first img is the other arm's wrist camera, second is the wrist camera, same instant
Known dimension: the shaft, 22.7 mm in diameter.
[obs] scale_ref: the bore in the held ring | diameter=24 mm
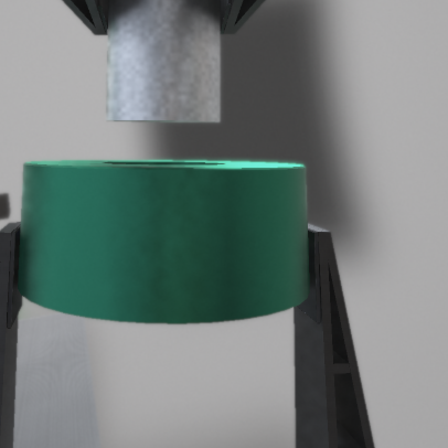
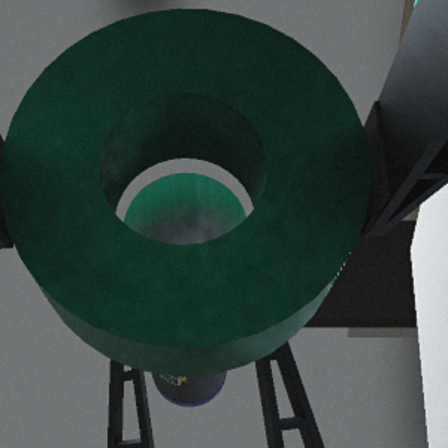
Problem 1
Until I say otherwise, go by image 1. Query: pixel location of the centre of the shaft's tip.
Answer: (162, 121)
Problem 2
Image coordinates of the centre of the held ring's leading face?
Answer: (163, 163)
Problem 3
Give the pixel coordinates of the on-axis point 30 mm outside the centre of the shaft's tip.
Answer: (160, 278)
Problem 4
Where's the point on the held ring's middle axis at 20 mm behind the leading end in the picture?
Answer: (163, 271)
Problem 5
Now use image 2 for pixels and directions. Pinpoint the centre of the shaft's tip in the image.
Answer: (185, 229)
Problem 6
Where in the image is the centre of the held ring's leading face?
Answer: (184, 222)
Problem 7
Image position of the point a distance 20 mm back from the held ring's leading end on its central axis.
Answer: (183, 171)
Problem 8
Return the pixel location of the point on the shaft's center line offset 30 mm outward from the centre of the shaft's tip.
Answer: (183, 148)
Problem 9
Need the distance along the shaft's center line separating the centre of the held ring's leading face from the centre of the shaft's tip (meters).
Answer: 0.0081 m
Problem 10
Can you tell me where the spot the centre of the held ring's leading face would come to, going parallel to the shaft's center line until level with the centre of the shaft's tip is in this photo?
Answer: (185, 240)
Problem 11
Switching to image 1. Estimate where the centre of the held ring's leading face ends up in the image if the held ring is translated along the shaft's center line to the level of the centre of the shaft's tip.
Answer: (164, 121)
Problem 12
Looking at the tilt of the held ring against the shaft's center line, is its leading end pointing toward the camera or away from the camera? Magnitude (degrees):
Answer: away, 2 degrees
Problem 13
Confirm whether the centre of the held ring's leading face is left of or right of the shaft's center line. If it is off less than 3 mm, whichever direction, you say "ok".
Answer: ok
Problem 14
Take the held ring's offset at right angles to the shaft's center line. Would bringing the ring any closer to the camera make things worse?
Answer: Yes
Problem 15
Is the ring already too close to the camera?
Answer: Yes
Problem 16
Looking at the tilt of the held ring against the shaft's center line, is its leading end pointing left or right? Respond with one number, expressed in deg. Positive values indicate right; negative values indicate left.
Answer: 0
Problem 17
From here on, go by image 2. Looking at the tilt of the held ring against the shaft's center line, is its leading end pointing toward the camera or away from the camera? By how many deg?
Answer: away, 2 degrees
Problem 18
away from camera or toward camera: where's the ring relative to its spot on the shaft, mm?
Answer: toward camera, 2.1 mm
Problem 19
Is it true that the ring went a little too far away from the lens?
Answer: No
